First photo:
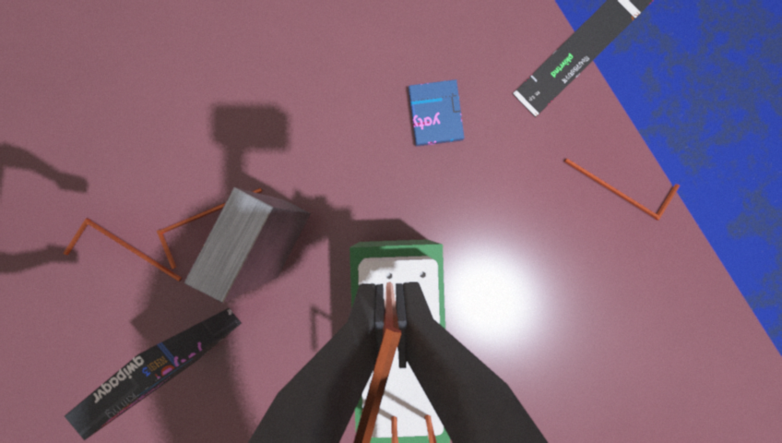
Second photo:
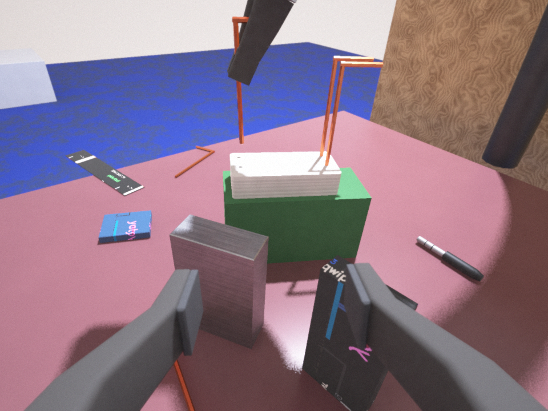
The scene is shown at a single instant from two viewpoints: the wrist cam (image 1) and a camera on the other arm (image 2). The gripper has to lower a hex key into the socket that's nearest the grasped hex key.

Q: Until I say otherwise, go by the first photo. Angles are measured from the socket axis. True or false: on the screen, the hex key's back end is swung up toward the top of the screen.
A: True

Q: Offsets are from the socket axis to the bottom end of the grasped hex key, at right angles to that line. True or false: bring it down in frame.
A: False
